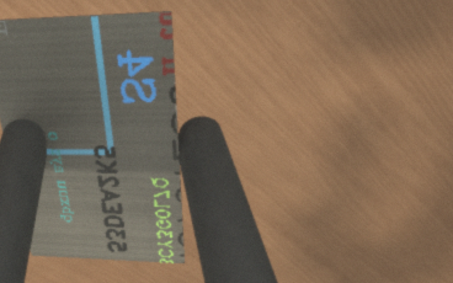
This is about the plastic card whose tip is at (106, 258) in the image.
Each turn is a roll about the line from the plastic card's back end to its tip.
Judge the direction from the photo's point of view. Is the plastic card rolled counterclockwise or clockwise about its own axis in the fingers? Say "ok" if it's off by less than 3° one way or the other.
clockwise
